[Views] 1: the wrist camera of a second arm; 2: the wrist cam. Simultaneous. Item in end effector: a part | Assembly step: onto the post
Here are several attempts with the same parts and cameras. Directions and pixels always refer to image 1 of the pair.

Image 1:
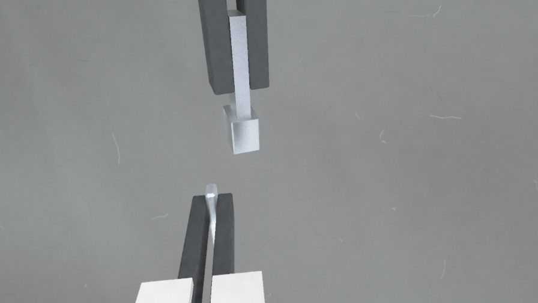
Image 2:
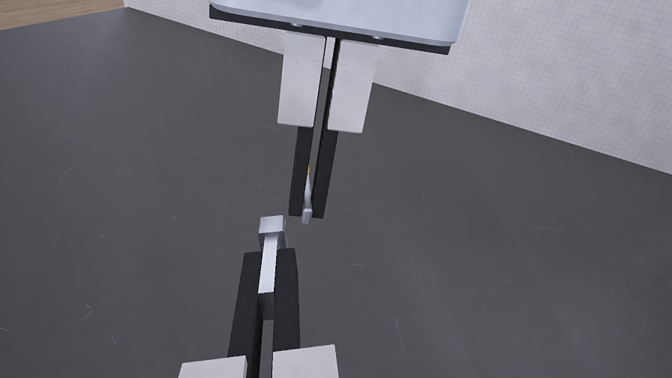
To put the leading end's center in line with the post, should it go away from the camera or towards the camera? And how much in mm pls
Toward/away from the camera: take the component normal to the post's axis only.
9.7 mm away

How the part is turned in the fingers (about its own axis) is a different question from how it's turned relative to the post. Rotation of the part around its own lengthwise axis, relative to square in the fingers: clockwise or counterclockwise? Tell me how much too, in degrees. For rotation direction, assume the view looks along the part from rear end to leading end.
0.0 deg

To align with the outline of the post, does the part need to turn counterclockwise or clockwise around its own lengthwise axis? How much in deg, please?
13.9 deg clockwise

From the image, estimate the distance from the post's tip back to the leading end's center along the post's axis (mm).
29.7

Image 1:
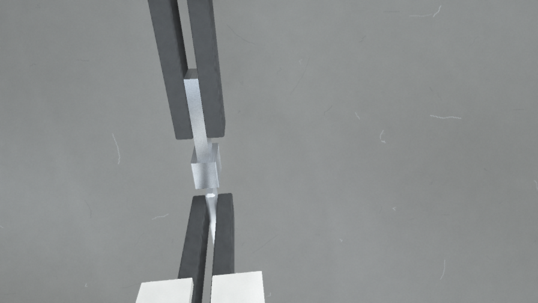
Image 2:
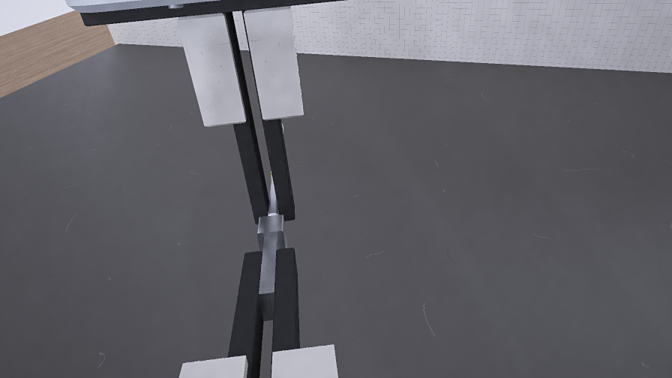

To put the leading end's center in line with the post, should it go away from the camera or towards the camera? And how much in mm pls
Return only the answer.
0.0 mm

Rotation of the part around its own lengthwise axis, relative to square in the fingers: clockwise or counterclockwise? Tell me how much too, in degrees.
0.0 deg

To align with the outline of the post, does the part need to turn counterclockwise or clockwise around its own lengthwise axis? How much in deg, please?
0.0 deg

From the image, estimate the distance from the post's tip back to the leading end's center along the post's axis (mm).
6.5

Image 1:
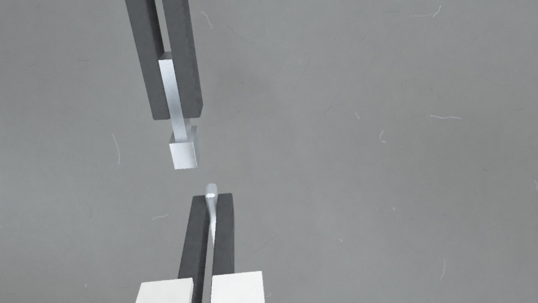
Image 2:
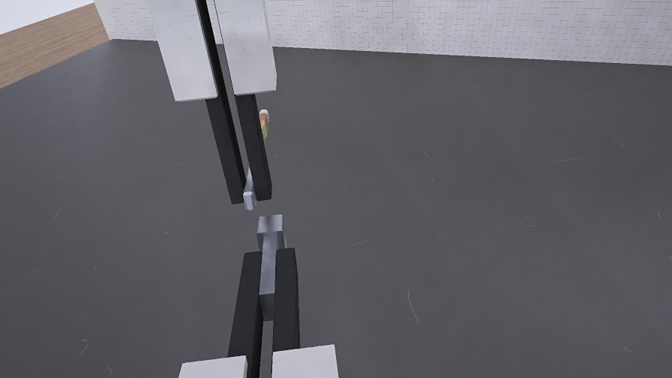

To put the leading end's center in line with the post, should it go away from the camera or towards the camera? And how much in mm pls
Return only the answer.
12.1 mm towards

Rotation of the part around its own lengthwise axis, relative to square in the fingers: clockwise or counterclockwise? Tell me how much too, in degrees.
0.0 deg

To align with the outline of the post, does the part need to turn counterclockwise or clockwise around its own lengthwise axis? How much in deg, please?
0.0 deg

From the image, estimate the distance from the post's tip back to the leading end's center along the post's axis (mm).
11.1

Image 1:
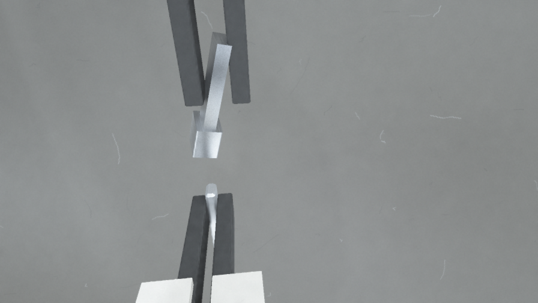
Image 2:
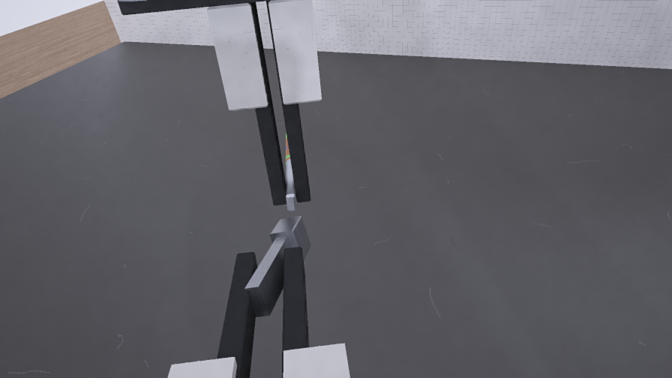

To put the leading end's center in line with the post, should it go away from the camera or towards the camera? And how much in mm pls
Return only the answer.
4.3 mm towards

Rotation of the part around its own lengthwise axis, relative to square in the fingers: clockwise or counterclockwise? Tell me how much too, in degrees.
11.8 deg counterclockwise

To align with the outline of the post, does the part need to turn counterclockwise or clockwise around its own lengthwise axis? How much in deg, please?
12.4 deg clockwise

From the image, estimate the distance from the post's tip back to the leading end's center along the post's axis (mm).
21.4
